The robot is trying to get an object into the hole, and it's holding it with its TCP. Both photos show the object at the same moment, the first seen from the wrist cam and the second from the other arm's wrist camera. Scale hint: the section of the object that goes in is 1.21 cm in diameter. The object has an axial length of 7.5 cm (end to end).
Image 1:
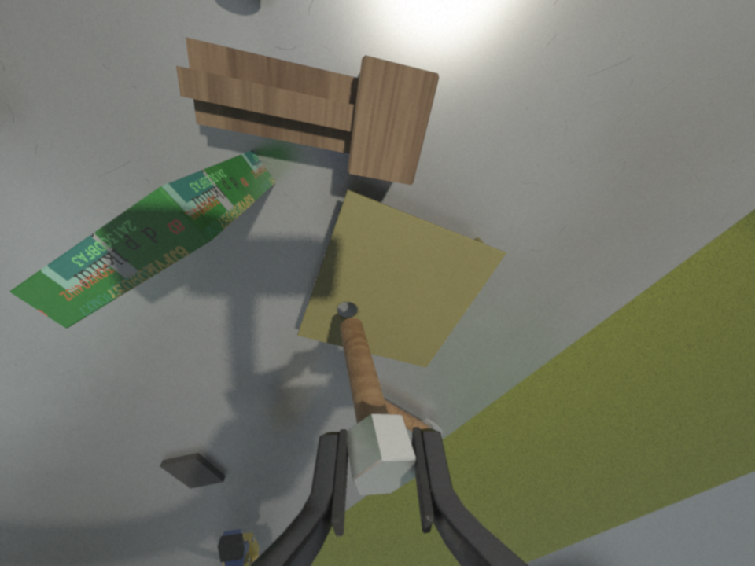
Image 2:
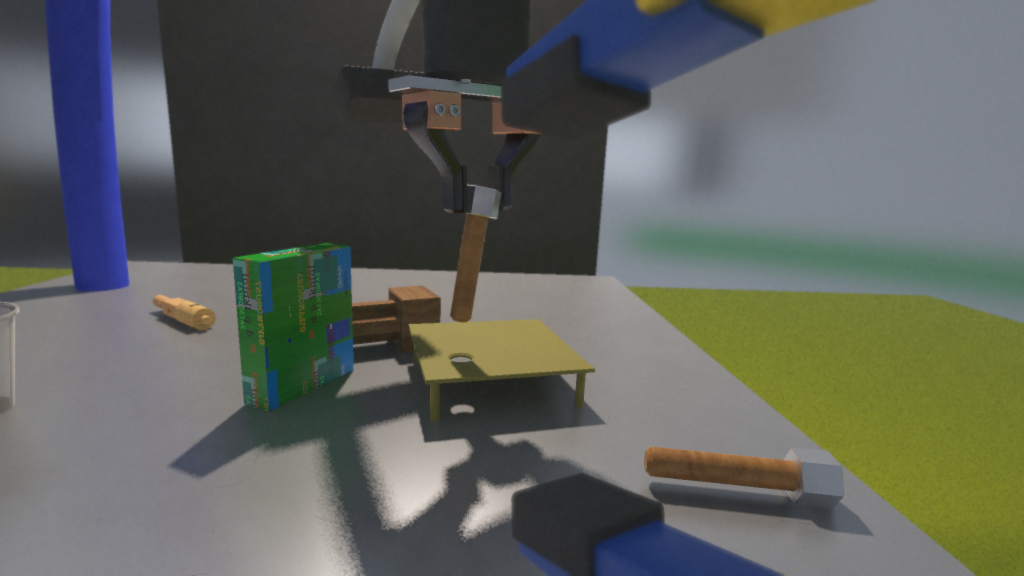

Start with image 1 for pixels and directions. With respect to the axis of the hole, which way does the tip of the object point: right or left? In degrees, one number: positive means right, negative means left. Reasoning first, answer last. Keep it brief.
Tip at [350, 324]
50 mm back along its center line: [370, 407]
If it were straight, that would be at [348, 411]
The difference has a component of 21.9 px right
At about 2.65 px/mm, that's 21.9 / 2.65 = 8.3 mm
Its rear end leans asin(8.3 / 50) = 10° that way, so its tip points left
=> -10
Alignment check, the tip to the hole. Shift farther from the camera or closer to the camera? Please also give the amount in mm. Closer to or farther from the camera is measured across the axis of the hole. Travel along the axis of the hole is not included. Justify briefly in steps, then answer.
Image 1: tip at [350, 324], hole at [347, 311]
Image 2: tip at [460, 320], hole at [461, 357]
Let g be the gap along the axis, d the offset away from image 1's camera, and s the offset to the right in image 1
s ≈ 2.2 mm
In image 1 it looks 6.8 mm out along the axis: 0.61 g + 0.79 d - 0.01 s = 6.8
In image 2 it looks 20.4 mm out along the axis: 0.94 g - 0.31 d + 0.17 s = 20.4
Solving: g = 19.3 mm, d = -6.2 mm
=> 6.2 mm farther
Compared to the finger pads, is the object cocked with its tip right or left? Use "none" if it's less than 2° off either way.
Left
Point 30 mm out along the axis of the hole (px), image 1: [345, 347]
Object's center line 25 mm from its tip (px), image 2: [467, 277]
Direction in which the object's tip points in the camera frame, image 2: [-0.17, 0.98, 0.12]
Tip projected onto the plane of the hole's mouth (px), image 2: [459, 353]
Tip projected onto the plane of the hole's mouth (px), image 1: [351, 303]
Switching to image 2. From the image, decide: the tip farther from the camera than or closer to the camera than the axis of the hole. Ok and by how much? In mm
6.6 mm farther
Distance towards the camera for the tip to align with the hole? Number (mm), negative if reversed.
6.6
